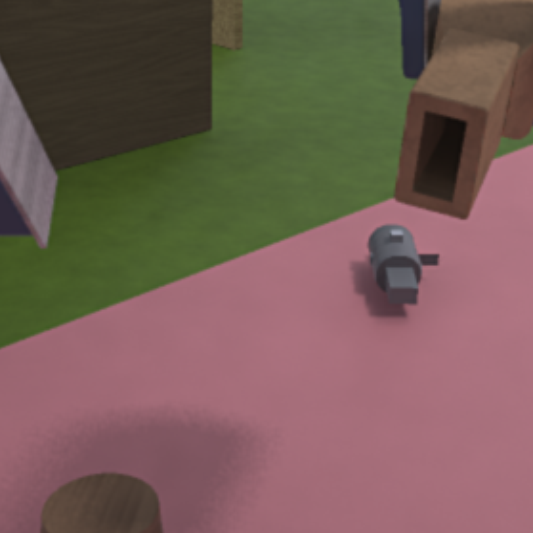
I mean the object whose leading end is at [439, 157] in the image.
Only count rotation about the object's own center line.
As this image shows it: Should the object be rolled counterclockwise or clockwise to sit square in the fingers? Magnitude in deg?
Counterclockwise, 8°

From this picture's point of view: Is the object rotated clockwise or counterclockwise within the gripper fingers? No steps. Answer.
Clockwise
